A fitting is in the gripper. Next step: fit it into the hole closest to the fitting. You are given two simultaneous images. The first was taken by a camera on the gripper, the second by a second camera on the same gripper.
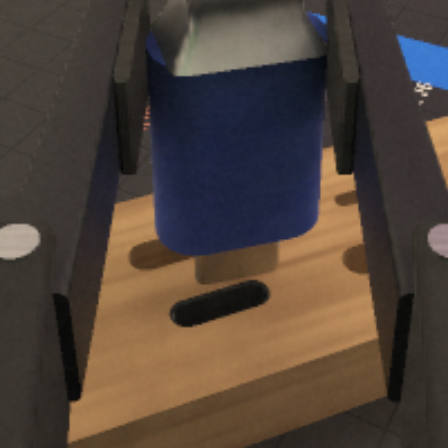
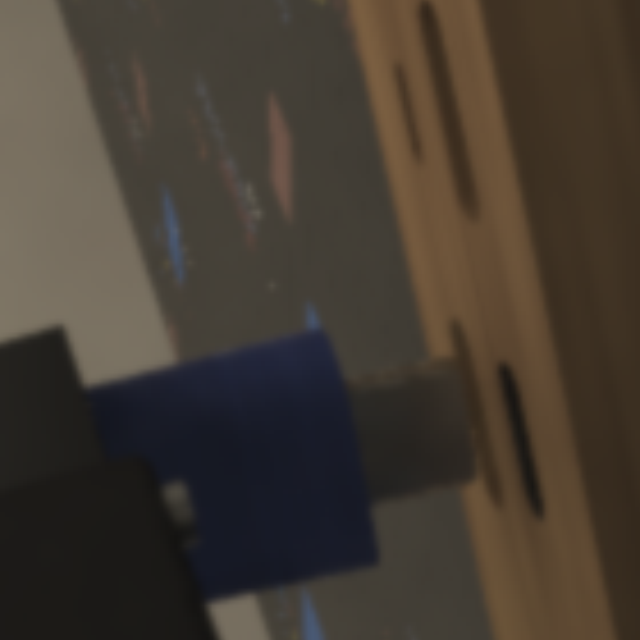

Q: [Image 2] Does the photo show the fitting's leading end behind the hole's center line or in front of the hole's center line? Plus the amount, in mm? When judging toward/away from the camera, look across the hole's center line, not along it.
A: 0 mm
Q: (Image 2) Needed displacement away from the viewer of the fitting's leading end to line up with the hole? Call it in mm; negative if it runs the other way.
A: 0
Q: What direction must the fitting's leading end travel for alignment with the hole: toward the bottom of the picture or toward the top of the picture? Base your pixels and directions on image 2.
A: Down
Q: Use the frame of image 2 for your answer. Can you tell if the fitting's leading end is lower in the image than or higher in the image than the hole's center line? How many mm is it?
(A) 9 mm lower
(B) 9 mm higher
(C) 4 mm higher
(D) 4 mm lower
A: C
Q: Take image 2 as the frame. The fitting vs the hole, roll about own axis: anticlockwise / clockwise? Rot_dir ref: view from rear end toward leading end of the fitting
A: Clockwise
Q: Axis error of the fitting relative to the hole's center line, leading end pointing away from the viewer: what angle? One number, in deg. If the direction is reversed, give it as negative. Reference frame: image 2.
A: -1
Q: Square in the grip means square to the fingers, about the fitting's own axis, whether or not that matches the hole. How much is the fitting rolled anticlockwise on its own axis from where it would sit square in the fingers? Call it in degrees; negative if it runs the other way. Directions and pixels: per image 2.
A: 16
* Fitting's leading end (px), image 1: [237, 272]
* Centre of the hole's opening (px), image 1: [220, 303]
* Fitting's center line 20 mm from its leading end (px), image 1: [237, 176]
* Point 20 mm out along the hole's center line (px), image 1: [218, 212]
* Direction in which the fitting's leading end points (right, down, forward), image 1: [-0.01, 0.87, 0.49]
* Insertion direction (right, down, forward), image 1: [0.00, 0.85, 0.52]
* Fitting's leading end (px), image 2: [465, 418]
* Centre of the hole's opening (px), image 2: [521, 441]
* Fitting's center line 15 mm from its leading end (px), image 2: [317, 454]
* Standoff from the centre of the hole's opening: 4 mm
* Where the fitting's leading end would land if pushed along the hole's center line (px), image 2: [510, 406]
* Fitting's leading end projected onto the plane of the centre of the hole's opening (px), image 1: [237, 291]
